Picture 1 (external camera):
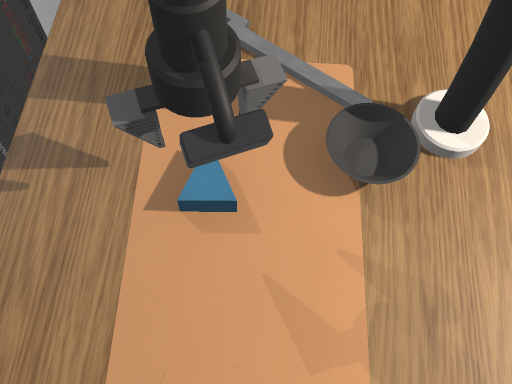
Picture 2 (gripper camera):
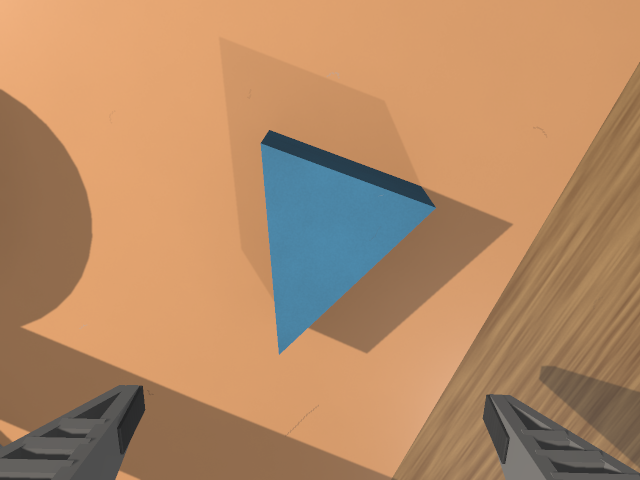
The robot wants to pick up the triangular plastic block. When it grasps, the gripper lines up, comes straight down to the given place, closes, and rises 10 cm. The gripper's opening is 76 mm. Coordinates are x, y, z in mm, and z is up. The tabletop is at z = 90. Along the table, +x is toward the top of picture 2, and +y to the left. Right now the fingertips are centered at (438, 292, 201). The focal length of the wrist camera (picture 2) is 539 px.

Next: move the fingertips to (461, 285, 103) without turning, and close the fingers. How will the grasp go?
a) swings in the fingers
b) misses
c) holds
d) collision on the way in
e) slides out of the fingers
c
